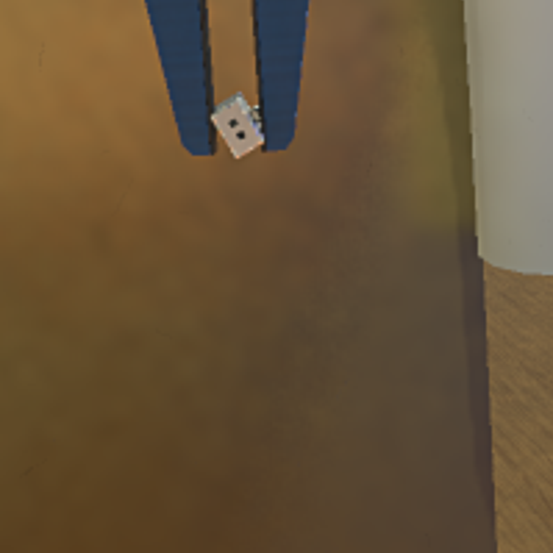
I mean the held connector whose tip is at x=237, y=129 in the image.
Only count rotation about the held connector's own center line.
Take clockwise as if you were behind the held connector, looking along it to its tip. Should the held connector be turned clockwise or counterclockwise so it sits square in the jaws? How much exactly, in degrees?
28.2° counterclockwise
